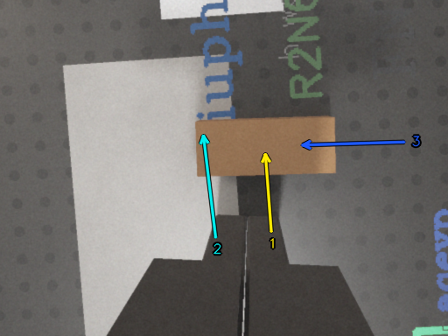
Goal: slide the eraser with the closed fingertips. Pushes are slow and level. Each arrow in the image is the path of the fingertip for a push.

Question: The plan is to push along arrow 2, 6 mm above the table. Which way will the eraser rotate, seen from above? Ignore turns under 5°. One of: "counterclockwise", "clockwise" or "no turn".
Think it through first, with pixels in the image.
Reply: The push goes from (215, 237) to (203, 135).
In the image, it goes mostly up.
The center of mass is at (264, 145).
The push's line passes left of the center of mass.
Pushing up, left of the center of mass, turns it clockwise.
Answer: clockwise
